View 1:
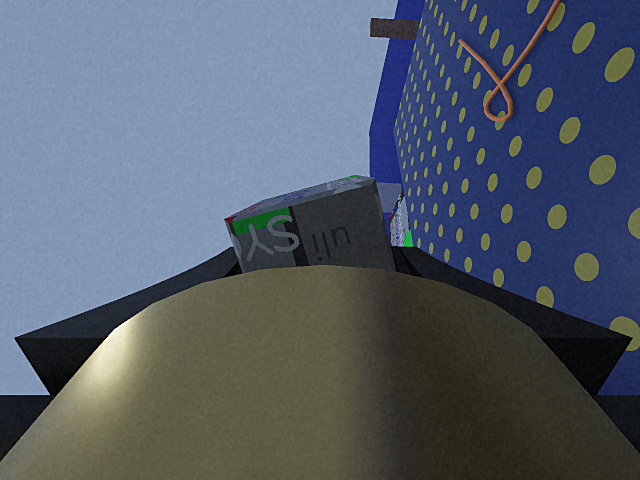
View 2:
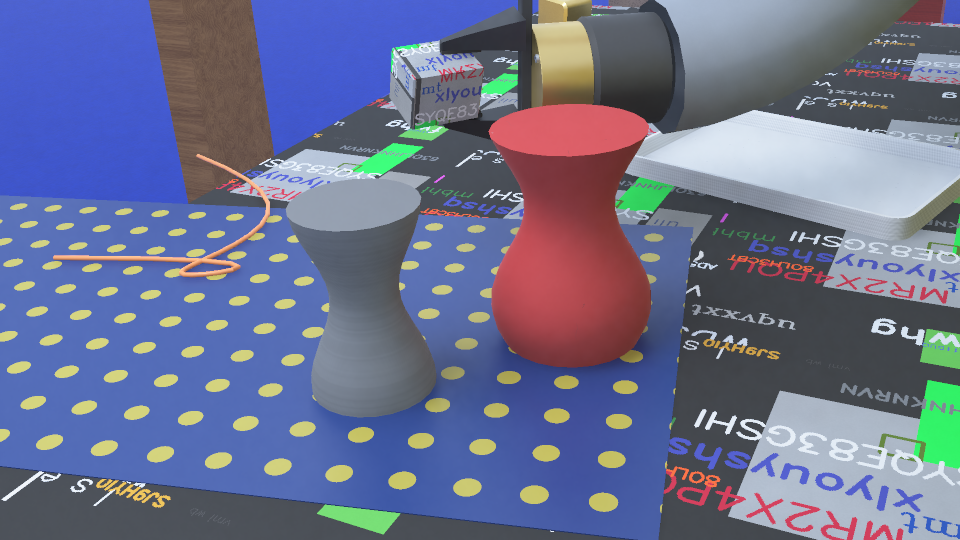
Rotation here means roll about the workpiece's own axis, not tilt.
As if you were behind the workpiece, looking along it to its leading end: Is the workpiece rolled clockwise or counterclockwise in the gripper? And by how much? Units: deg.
15° counterclockwise
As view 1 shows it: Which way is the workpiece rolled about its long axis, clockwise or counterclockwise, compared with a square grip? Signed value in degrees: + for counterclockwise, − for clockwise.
15
